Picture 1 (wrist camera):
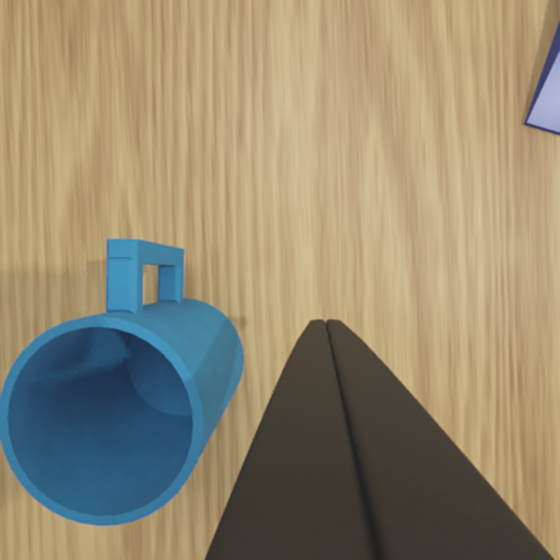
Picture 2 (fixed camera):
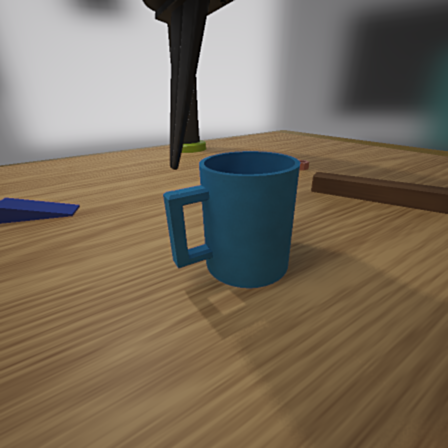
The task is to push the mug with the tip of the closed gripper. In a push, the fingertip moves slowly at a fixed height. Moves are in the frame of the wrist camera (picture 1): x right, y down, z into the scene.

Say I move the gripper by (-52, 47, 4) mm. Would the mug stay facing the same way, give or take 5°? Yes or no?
No
